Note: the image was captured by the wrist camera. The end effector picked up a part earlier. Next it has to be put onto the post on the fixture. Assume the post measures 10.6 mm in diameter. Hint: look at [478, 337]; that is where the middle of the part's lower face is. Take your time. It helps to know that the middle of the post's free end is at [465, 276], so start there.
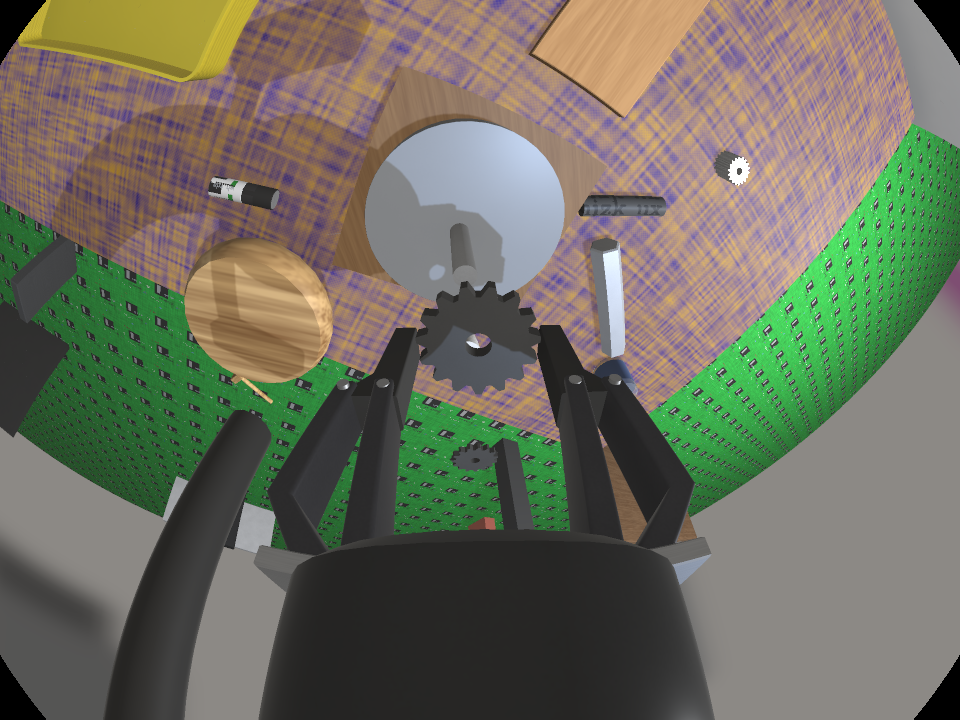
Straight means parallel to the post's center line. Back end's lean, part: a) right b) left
b
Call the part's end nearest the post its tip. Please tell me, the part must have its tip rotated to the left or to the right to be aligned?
To the left.
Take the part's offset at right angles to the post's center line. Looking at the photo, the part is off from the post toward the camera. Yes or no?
No
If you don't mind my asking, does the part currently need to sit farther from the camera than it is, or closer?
closer
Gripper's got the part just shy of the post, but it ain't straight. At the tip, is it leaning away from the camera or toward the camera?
Away
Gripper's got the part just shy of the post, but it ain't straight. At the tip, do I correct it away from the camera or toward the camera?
Toward
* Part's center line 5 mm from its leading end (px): [478, 342]
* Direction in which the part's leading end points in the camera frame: [-0.01, -0.55, 0.83]
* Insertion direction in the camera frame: [-0.10, -0.68, 0.72]
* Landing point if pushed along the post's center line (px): [476, 328]
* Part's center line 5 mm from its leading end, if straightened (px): [479, 344]
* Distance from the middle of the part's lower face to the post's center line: 29.5 mm
